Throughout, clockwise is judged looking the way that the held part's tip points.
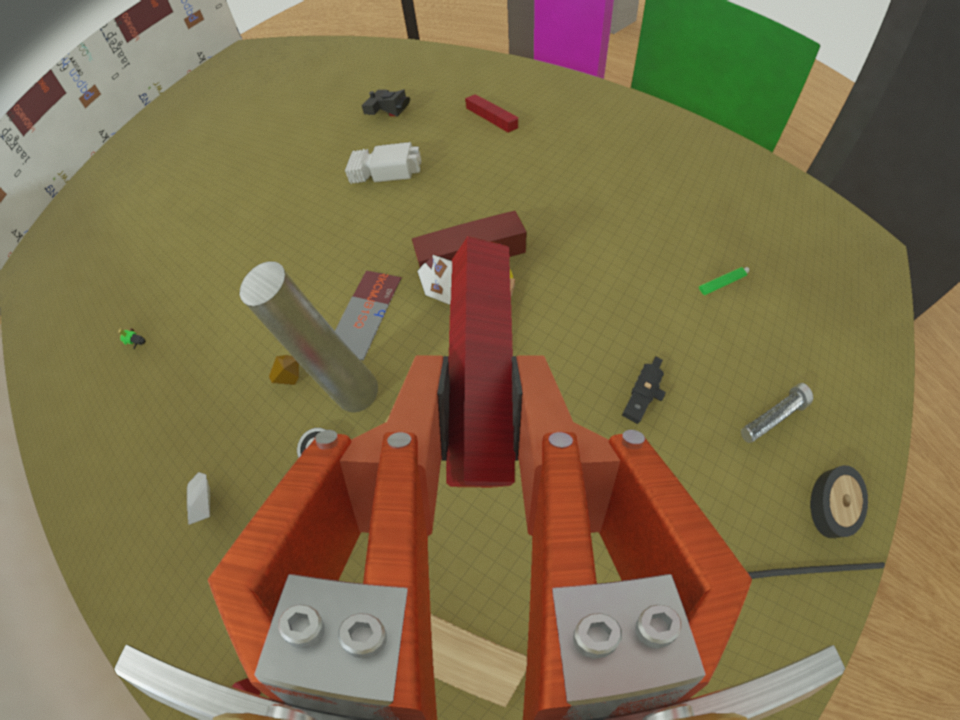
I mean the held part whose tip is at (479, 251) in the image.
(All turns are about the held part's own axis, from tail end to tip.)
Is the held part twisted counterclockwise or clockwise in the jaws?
clockwise
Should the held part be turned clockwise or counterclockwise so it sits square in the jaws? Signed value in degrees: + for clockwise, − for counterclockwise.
-23
